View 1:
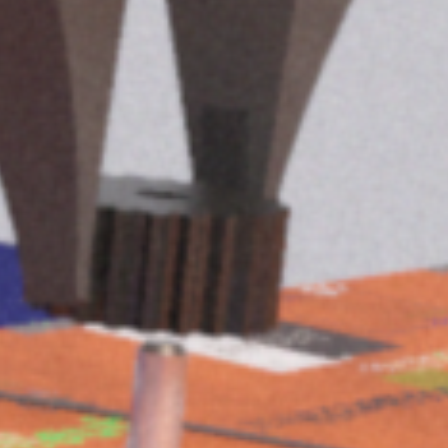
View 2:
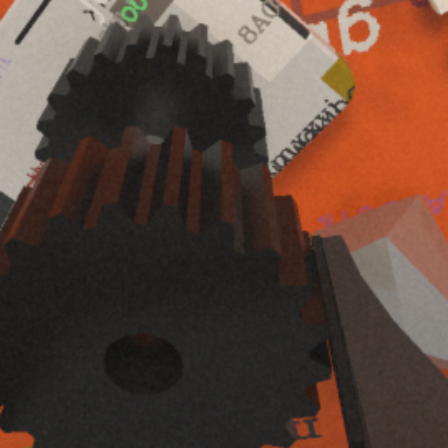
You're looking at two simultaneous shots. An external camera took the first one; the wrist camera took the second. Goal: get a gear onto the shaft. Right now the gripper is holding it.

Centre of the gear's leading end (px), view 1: [149, 312]
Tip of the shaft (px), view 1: [163, 341]
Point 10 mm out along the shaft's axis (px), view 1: [169, 287]
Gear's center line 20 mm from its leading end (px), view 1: [161, 202]
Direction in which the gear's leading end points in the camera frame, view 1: [-0.09, 0.97, 0.23]
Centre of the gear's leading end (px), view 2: [156, 267]
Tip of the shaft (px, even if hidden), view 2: [133, 247]
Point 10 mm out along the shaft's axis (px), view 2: [125, 284]
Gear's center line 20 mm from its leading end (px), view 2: [144, 357]
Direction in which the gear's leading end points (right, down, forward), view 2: [0.07, -0.48, 0.87]
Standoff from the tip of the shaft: 6 mm
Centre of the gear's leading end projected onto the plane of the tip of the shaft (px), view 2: [159, 247]
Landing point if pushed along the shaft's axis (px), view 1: [146, 342]
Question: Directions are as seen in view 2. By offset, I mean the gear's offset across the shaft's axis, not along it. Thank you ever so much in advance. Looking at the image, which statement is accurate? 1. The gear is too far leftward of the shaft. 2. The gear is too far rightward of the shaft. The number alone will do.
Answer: 2
